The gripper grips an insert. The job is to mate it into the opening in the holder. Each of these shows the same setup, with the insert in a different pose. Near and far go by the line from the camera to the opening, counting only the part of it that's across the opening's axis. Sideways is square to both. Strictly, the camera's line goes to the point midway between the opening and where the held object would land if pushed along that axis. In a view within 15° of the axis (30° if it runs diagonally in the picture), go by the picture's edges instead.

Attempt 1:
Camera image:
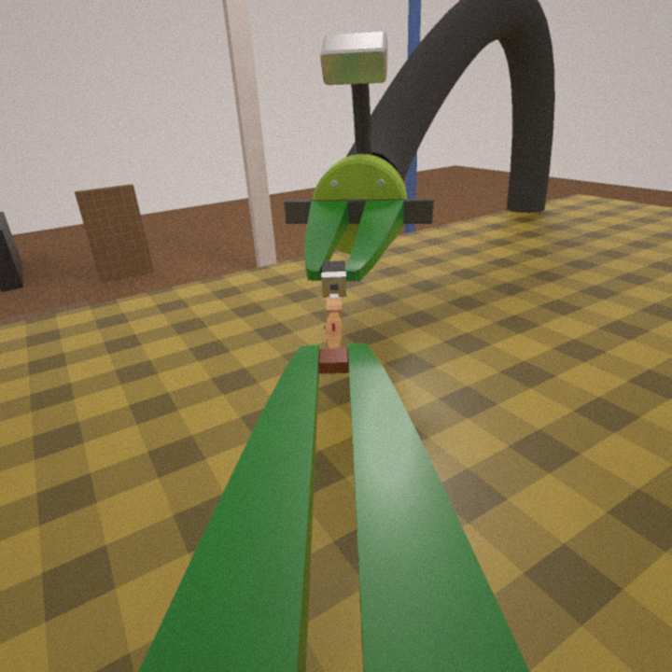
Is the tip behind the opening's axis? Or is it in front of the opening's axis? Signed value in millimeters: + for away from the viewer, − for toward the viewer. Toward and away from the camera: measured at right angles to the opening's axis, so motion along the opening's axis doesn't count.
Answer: 0.0
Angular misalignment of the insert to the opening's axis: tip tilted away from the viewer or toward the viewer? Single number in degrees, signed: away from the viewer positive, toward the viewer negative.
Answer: 0
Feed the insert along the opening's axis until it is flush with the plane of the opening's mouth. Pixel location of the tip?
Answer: (334, 287)
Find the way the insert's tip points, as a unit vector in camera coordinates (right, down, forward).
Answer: [0.00, -0.49, 0.87]

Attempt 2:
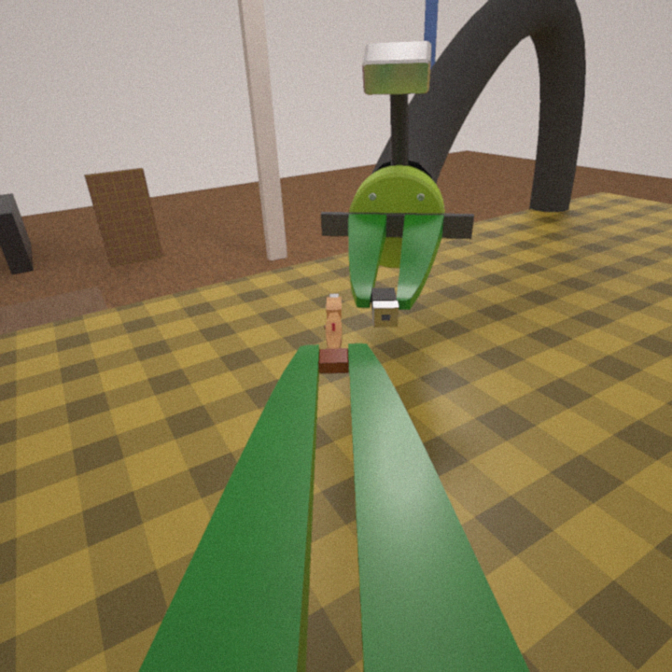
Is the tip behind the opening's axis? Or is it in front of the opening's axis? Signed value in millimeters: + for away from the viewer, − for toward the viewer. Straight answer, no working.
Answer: -13.9
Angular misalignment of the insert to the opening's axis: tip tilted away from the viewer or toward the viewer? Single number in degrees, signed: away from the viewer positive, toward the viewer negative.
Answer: 2
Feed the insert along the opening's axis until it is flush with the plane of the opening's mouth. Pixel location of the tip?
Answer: (334, 294)
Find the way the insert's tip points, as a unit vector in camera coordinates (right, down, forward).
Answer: [0.00, -0.49, 0.87]

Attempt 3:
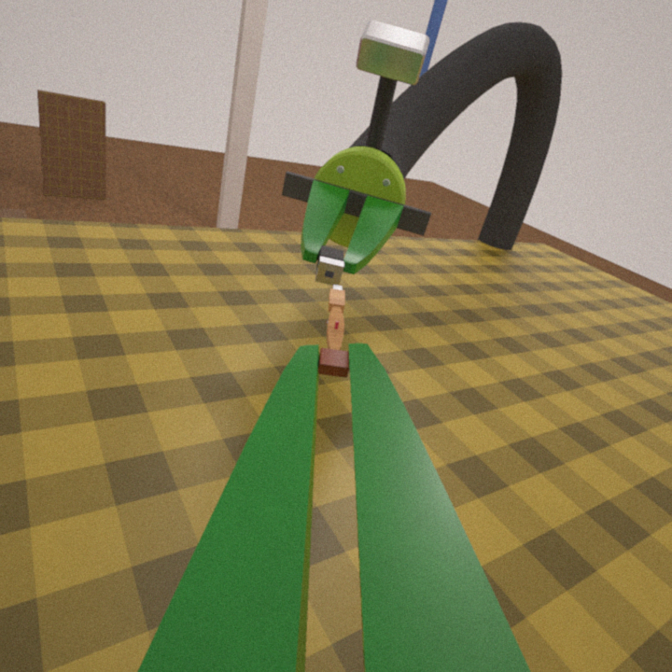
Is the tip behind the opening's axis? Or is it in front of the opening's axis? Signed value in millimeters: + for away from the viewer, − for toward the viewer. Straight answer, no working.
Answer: 1.6
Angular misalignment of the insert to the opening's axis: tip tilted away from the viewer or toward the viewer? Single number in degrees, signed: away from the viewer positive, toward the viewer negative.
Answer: -4
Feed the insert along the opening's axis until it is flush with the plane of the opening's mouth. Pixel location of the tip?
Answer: (337, 277)
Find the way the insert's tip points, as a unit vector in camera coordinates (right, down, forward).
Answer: [0.02, -0.57, 0.82]

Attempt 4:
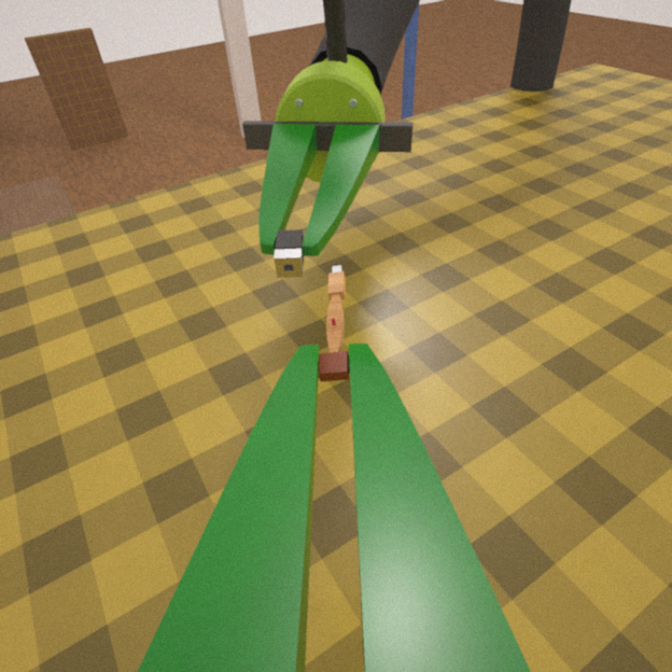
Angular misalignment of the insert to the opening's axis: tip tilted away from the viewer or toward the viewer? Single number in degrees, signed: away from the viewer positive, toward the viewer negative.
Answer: -2
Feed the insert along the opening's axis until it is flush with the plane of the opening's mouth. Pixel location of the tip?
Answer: (337, 267)
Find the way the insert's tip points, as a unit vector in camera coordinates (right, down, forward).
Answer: [0.02, -0.73, 0.68]

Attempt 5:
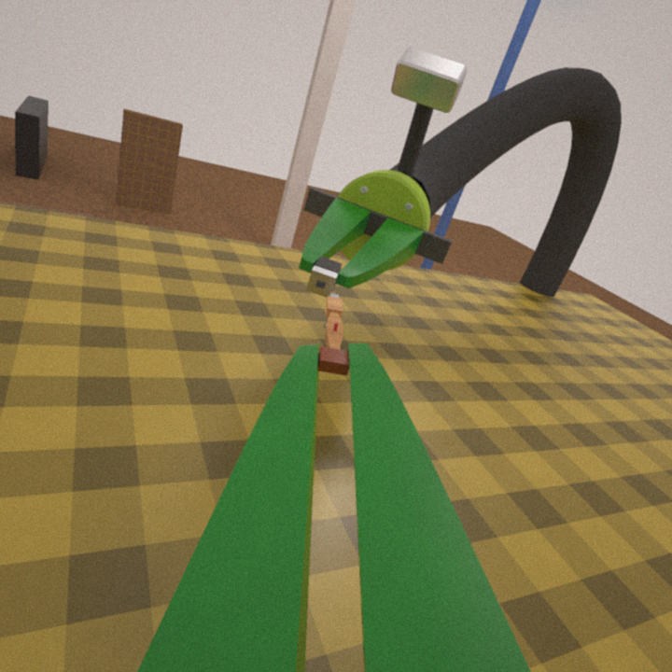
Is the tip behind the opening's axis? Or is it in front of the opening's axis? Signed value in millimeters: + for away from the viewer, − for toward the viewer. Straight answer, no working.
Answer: 1.9
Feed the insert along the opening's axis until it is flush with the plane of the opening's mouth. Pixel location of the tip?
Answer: (334, 294)
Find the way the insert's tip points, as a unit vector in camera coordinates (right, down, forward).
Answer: [0.00, -0.49, 0.87]

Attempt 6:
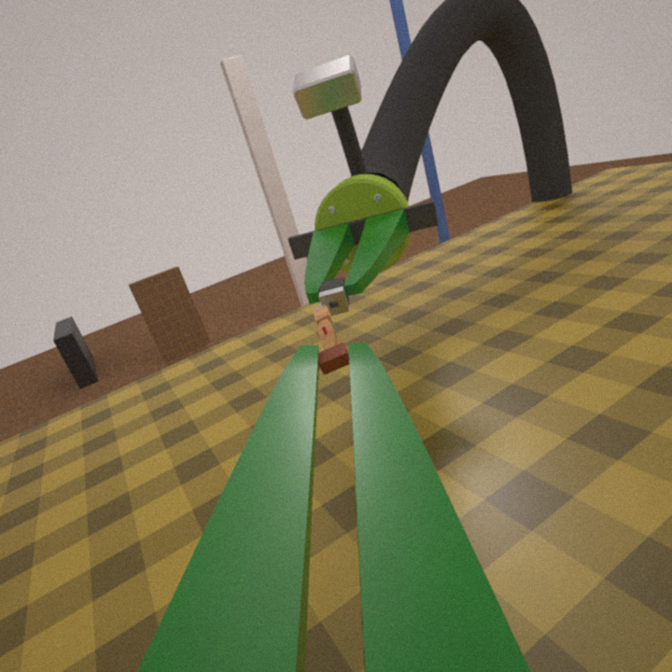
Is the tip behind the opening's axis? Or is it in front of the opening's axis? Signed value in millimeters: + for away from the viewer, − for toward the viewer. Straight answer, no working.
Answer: 2.7
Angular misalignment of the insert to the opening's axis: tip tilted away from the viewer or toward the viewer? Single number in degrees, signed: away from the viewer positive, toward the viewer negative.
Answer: 3
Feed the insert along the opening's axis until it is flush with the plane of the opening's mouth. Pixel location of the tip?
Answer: (320, 308)
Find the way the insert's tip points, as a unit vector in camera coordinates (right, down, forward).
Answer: [-0.11, -0.38, 0.92]
